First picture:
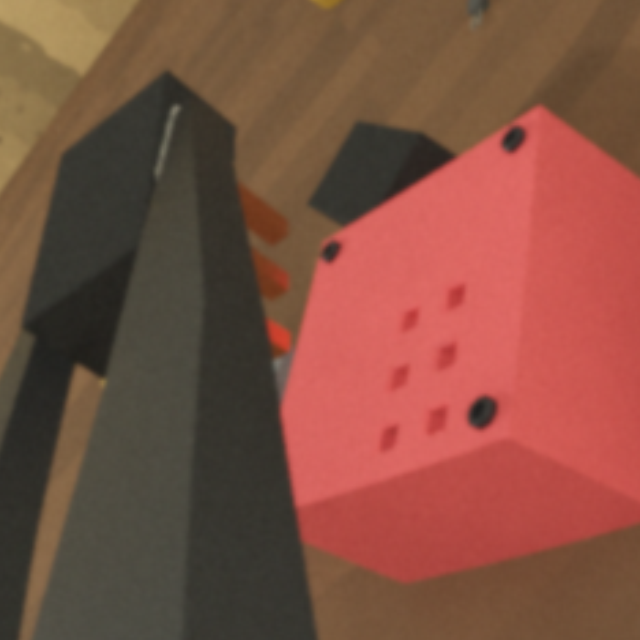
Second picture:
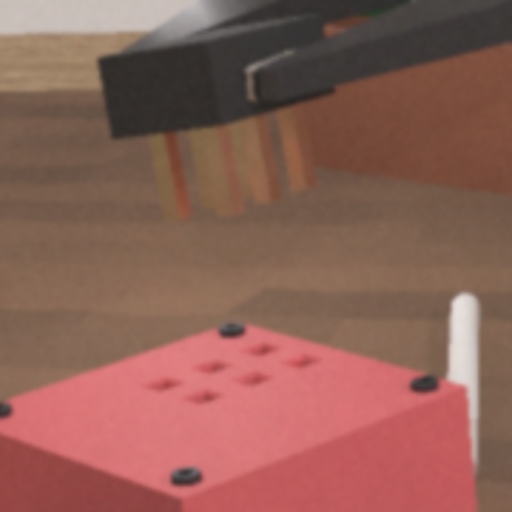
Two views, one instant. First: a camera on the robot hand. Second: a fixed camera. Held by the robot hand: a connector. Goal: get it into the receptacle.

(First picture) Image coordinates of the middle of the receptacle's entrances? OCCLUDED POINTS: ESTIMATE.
(420, 365)
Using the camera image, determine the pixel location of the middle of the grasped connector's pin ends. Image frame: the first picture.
(251, 305)
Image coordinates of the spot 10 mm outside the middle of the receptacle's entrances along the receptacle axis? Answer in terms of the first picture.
(374, 340)
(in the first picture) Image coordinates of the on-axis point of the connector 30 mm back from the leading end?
(105, 199)
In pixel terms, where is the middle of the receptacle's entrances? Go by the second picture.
(232, 372)
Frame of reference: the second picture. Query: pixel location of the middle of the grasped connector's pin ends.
(242, 204)
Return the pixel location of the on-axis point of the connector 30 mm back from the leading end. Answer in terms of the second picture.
(212, 45)
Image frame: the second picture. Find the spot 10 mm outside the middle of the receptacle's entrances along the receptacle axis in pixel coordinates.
(227, 322)
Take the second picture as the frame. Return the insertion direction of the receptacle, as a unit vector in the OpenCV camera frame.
[0.07, 0.97, 0.25]
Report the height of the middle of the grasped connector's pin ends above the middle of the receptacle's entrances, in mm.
32 mm
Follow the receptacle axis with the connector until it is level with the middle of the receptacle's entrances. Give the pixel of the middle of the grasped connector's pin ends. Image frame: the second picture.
(257, 368)
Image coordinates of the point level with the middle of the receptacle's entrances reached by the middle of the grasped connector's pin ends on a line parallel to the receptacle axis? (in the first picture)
(408, 391)
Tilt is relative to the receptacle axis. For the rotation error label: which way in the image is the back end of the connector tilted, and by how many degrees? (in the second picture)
Left, 5°
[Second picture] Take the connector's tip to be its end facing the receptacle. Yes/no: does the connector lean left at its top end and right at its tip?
yes
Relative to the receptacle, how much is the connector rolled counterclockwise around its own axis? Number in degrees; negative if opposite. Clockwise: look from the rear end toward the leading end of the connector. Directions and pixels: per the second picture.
16
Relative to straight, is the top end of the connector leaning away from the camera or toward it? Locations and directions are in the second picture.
It leans 9 degrees away from the camera.
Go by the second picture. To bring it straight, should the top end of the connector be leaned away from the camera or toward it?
Lean it 9 degrees toward the camera.
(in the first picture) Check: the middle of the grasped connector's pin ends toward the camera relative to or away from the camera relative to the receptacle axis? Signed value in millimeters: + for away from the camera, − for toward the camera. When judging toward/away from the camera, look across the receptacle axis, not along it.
-1
